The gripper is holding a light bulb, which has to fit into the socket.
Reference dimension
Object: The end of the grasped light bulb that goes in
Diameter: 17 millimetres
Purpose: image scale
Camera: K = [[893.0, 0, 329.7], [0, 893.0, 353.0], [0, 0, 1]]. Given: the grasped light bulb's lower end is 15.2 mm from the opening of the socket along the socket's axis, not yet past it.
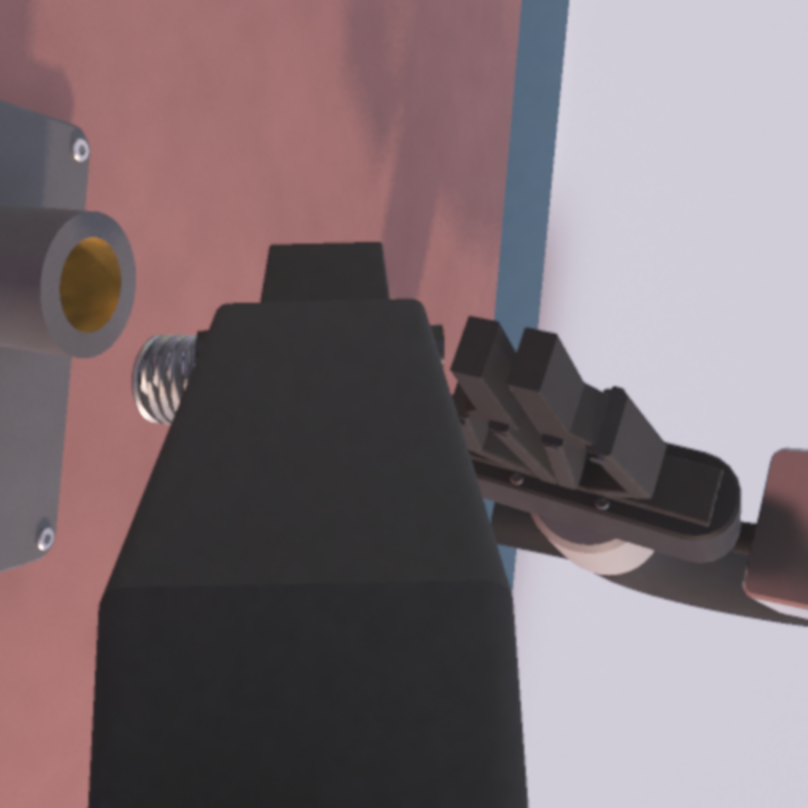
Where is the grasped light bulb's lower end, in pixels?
(157,378)
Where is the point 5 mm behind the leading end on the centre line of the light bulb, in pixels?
(180,380)
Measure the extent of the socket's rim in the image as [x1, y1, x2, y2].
[59, 237, 121, 332]
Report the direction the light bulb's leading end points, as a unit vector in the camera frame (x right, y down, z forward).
[-0.90, -0.05, 0.44]
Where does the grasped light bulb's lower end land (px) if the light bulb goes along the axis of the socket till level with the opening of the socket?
(91,367)
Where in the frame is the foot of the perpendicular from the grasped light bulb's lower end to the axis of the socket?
(159,293)
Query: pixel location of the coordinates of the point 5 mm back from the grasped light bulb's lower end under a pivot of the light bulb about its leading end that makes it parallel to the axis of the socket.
(180,382)
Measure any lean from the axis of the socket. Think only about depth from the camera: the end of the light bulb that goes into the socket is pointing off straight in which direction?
Away from the camera
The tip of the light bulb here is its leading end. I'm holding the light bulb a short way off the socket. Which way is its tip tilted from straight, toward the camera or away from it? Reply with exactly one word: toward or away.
away
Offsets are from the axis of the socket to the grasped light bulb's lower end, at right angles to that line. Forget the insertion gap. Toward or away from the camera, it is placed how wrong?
Too far away from the camera
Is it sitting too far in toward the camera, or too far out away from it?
Too far out away from it
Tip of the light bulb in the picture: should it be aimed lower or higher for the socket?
higher
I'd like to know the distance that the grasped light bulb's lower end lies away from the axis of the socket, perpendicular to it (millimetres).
15.8 mm
